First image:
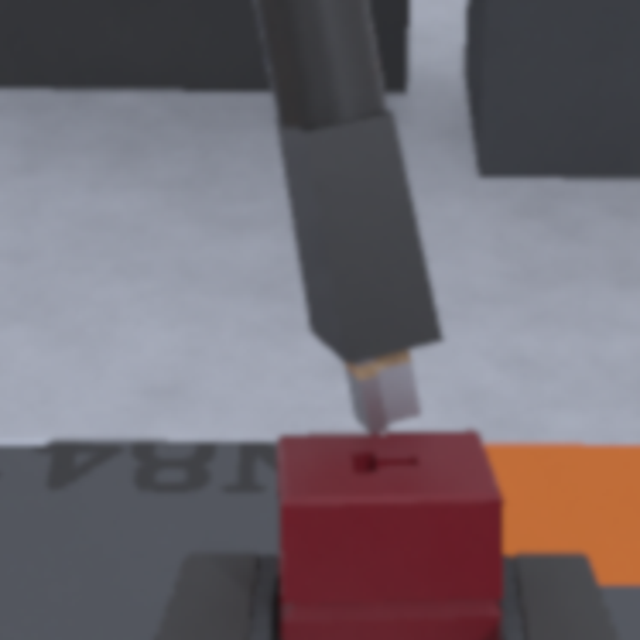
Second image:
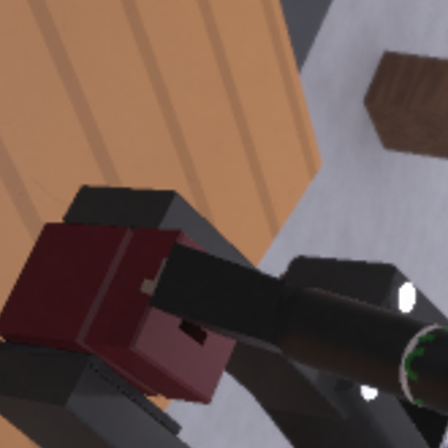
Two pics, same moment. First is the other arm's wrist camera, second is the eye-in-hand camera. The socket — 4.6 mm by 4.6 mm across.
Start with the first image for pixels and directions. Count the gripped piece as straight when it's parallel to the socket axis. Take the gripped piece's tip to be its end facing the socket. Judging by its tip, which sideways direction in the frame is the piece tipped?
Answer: Right
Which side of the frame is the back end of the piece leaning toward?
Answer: Left
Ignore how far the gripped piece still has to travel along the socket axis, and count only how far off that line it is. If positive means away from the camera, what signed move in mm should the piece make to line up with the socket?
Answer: -8.1 mm
